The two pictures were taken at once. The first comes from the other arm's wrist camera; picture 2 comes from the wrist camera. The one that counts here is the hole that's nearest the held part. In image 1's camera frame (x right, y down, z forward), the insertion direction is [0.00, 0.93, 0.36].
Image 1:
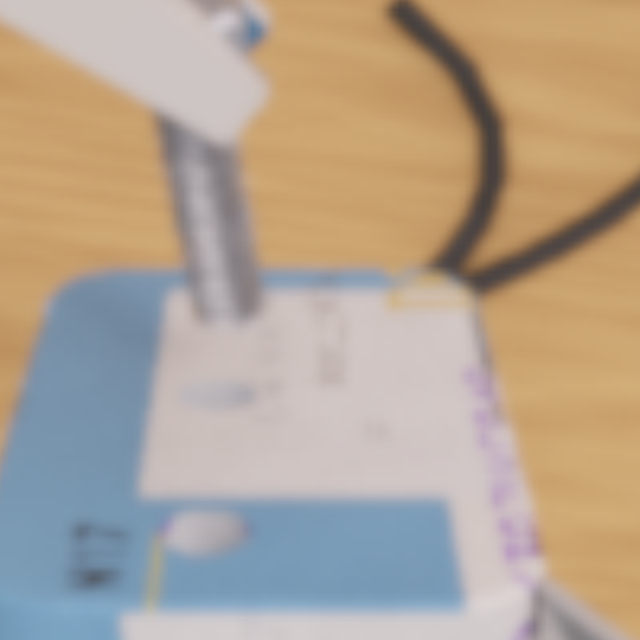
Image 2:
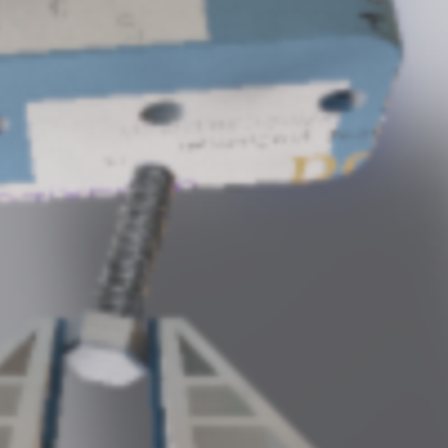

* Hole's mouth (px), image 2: (163, 113)
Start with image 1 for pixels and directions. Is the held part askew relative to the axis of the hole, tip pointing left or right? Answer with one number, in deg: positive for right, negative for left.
8.0
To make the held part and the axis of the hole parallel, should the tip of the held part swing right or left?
Left
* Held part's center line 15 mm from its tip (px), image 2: (127, 273)
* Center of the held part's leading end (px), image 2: (154, 174)
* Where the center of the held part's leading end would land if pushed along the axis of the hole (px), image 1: (230, 404)
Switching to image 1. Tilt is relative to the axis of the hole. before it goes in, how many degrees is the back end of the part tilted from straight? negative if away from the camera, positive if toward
+17.8°
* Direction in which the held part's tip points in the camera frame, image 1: [0.13, 0.77, 0.63]
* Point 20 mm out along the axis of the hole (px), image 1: (213, 156)
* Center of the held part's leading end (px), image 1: (229, 308)
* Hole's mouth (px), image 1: (216, 395)
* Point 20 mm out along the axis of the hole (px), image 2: (178, 255)
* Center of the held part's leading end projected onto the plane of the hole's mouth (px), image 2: (149, 118)
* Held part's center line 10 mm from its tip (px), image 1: (210, 206)
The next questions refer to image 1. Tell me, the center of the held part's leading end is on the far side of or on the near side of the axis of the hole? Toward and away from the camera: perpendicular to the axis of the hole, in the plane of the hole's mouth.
Near side
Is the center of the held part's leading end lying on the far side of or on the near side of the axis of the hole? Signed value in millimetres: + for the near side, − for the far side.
1.8
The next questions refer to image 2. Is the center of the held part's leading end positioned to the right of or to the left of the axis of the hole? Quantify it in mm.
Left, 1.9 mm
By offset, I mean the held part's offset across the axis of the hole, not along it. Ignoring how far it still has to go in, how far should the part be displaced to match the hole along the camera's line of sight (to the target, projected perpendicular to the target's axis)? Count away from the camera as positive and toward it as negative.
-1.1 mm
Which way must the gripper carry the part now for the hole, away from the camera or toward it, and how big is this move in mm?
Toward the camera, 1.1 mm.
